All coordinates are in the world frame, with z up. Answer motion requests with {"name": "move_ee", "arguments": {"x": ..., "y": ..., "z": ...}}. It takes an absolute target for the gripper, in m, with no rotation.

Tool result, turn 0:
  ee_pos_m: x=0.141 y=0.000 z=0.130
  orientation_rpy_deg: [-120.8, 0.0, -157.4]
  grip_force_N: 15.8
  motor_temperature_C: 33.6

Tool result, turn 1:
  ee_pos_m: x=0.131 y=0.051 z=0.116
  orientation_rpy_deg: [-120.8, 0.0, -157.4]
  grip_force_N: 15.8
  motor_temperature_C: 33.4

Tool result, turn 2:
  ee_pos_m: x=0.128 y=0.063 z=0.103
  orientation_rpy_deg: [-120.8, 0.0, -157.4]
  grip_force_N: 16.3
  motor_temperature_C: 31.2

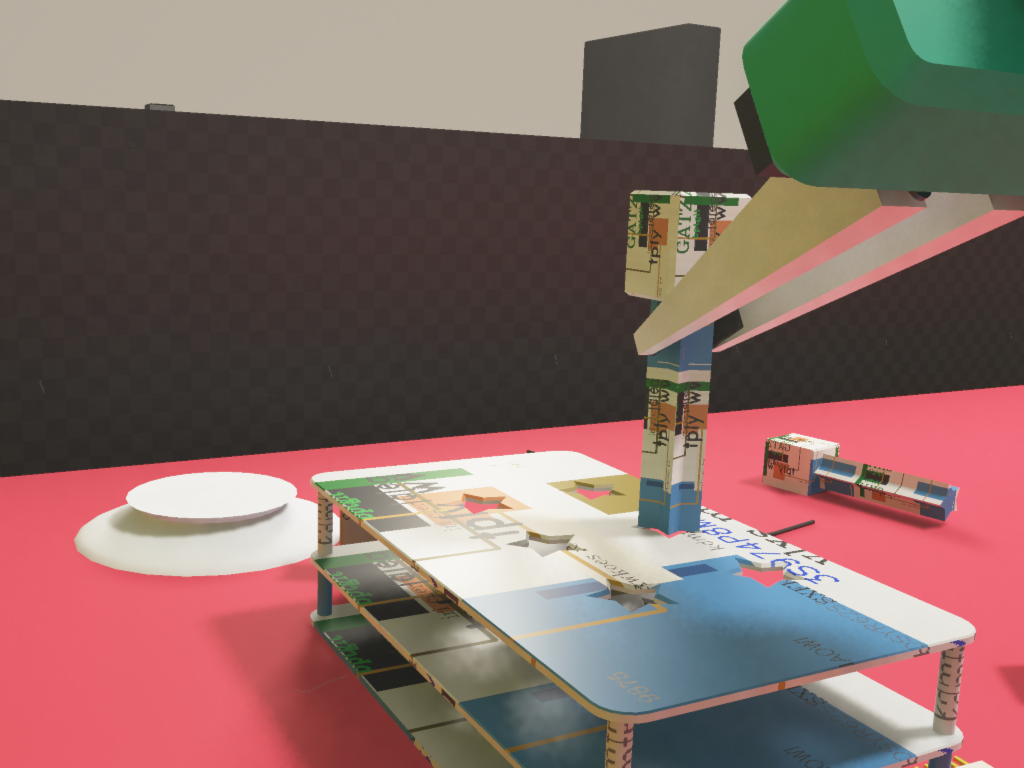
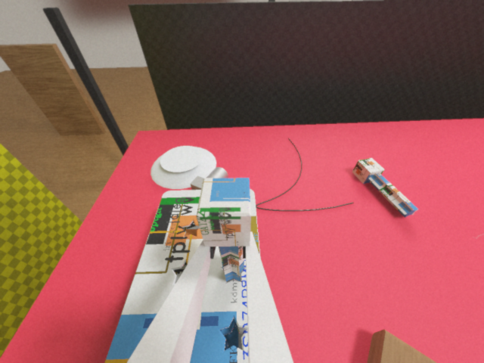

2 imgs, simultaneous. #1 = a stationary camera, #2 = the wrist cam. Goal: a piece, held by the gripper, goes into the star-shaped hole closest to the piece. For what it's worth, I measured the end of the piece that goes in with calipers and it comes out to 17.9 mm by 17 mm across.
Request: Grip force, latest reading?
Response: 16.3 N

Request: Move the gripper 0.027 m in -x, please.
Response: {"name": "move_ee", "arguments": {"x": 0.101, "y": 0.063, "z": 0.103}}

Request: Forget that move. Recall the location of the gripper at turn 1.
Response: x=0.131 y=0.051 z=0.116
